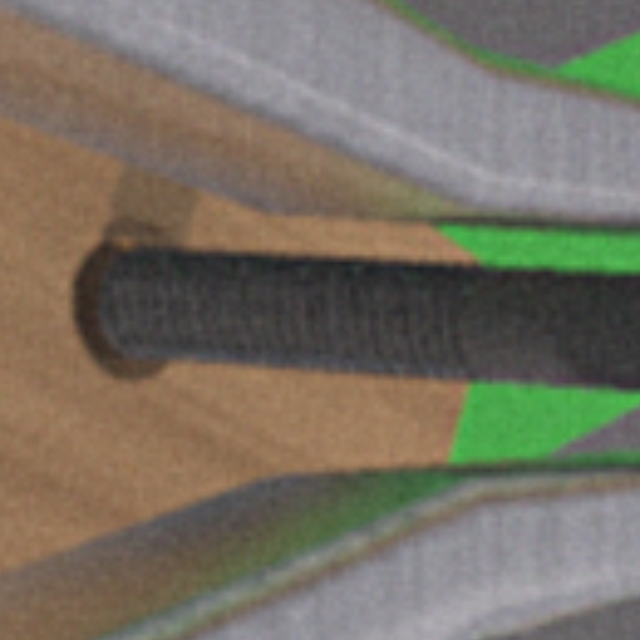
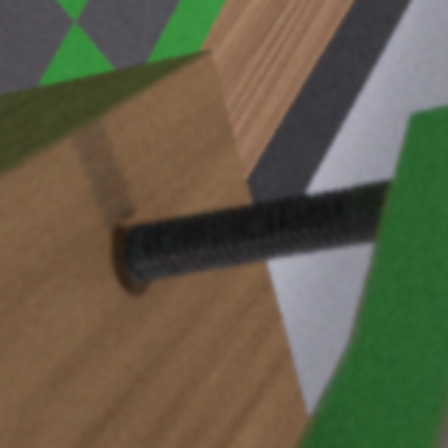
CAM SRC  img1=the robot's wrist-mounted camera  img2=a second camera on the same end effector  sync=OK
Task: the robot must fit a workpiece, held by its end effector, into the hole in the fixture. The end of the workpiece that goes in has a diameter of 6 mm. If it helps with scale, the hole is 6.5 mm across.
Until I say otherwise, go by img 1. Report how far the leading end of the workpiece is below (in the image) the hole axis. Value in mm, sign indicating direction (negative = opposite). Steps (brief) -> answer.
Tip at (137, 301), hole at (133, 299)
Gap along the axis ≈ 0.3 mm
Pushed straight in, it lands at (133, 301)
Its miss has a component of 2.2 px down in the image
Scale that way ≈ 19.23 px/mm
Offset = 2.2 / 19.23 = 0.1 mm
Answer: 0.1

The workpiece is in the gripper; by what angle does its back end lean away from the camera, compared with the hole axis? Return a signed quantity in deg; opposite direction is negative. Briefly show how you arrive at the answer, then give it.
If it were straight, the workpiece would be seen about 46° from end-on
It's seen about 46° from end-on
Its back end leans 46 - 46 = 0°
Answer: 0
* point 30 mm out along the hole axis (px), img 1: (620, 306)
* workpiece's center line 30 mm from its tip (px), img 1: (627, 332)
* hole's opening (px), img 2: (133, 252)
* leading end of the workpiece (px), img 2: (136, 252)
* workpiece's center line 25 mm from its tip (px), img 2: (379, 210)
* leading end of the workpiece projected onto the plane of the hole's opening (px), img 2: (134, 253)

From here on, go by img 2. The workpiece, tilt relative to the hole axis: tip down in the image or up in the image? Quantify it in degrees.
up, 1 deg
